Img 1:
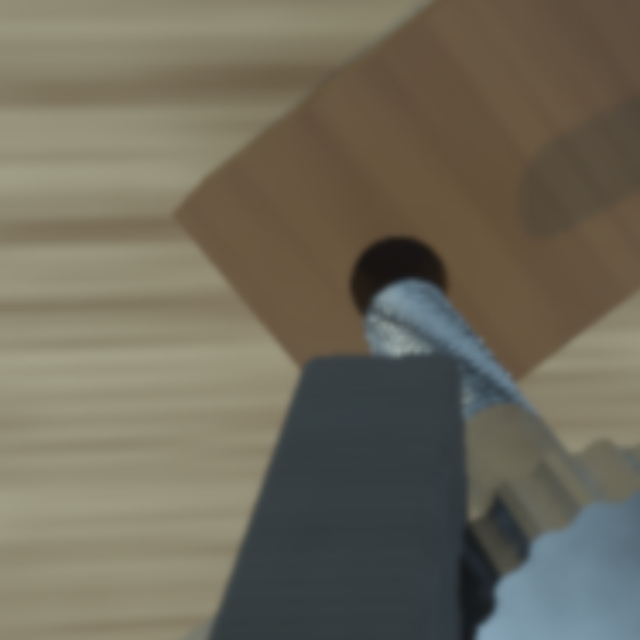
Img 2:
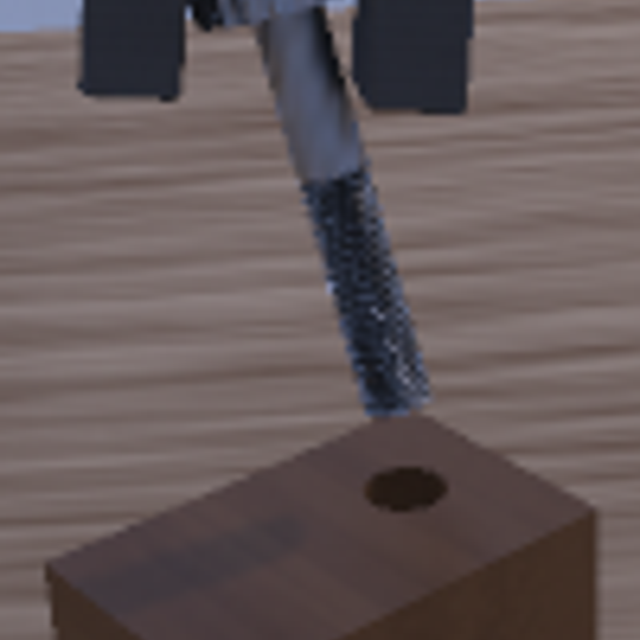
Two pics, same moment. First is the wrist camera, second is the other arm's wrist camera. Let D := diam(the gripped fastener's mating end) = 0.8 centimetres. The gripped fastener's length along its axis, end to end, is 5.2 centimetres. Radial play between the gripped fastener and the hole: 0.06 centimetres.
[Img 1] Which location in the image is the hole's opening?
(399, 285)

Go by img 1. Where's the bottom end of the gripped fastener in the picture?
(407, 322)

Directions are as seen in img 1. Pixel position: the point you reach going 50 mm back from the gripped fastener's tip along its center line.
(620, 618)

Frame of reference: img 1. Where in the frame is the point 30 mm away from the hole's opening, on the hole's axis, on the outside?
(414, 350)

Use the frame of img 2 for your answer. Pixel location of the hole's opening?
(405, 488)

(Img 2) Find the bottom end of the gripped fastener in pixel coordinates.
(398, 404)

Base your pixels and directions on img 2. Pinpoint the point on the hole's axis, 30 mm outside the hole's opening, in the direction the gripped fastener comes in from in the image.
(393, 239)

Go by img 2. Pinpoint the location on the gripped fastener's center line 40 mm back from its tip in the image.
(298, 50)

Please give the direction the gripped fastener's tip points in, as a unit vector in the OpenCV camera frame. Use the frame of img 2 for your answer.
[0.28, 0.95, 0.17]

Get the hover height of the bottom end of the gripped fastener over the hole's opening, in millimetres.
9.6 mm

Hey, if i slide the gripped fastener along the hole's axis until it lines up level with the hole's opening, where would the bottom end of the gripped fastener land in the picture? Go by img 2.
(402, 480)

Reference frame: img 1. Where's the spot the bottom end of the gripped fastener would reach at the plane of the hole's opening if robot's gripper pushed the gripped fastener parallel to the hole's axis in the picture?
(403, 303)

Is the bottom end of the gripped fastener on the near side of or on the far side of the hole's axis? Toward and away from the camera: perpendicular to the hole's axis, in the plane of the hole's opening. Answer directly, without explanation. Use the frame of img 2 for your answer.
far side

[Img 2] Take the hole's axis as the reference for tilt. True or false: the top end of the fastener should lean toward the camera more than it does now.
True

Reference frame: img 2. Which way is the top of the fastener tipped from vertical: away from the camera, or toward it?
away

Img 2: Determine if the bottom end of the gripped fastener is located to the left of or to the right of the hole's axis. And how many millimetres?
left, 0.3 mm

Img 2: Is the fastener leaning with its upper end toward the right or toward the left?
Its upper end is leaning toward the left.

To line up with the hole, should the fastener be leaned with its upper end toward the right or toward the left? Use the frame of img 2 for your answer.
Its upper end should be leaned toward the right.

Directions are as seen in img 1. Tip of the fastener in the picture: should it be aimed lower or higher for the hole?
lower
